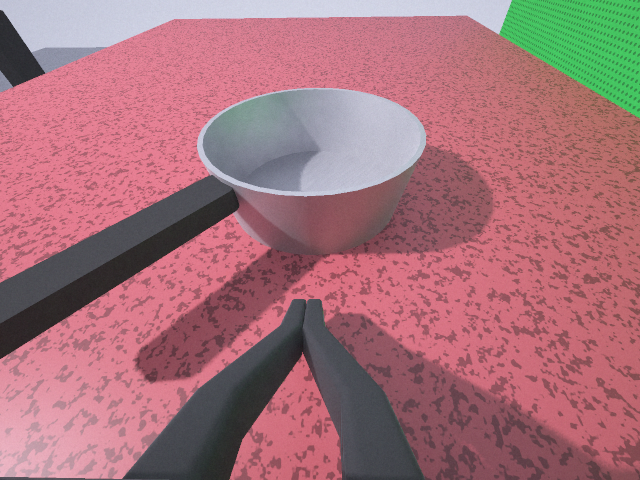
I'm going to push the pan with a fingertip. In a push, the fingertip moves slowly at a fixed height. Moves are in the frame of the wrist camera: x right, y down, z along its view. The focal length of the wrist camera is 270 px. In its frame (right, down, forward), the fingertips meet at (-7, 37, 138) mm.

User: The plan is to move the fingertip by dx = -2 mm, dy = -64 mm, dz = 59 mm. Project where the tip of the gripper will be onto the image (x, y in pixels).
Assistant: (308, 203)

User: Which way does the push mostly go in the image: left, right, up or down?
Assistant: up

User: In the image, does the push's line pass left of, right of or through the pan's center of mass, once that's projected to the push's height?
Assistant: Through it

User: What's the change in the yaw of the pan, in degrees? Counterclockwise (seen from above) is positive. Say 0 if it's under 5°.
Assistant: 0

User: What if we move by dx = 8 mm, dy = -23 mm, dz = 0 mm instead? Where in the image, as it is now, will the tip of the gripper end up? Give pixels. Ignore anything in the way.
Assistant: (321, 268)

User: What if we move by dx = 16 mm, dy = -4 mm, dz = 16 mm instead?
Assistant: (336, 298)

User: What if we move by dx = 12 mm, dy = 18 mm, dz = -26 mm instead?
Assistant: (333, 373)

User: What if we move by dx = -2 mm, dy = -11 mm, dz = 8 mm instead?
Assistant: (303, 289)

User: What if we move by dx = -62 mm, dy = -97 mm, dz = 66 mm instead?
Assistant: (228, 161)
